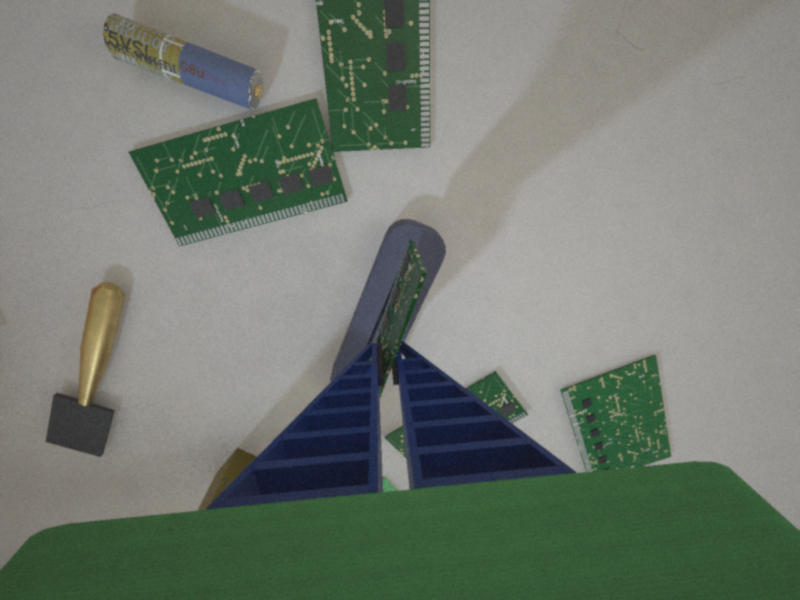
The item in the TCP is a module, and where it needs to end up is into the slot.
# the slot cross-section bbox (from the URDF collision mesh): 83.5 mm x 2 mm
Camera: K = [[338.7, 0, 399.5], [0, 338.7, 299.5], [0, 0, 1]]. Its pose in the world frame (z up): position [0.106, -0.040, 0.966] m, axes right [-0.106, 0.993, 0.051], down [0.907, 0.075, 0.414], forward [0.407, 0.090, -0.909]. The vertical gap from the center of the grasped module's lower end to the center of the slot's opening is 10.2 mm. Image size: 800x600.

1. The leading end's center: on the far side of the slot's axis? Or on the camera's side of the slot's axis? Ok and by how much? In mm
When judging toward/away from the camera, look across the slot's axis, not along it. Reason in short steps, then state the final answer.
Leading end at (383, 320), slot at (381, 316)
Gap along the axis ≈ 10.2 mm
Pushed straight in, it lands at (383, 311)
Its miss has a component of 4.7 px towards the camera
Scale that way ≈ 1.75 px/mm
Offset = 4.7 / 1.75 = 2.7 mm
So: camera's side, 2.7 mm
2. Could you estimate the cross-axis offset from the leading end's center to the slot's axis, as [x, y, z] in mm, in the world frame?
[2.8, -0.9, 0.0]
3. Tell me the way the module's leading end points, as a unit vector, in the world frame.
[0.00, -0.02, -1.00]
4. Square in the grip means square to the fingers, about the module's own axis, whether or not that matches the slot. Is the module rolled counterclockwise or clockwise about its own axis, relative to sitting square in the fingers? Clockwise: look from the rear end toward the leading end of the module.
clockwise
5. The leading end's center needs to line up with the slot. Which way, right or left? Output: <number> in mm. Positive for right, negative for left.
-1.2
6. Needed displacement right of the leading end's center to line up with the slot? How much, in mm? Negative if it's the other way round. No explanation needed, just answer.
-1.2
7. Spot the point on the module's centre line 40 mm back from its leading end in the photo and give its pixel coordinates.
(386, 370)
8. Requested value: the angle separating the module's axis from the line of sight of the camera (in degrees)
28°
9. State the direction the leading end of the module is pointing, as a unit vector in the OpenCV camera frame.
[-0.08, -0.41, 0.91]
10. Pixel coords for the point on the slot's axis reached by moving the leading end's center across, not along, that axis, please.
(381, 325)
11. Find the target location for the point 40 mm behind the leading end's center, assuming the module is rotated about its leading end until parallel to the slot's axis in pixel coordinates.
(384, 371)
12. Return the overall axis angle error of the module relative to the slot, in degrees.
1°
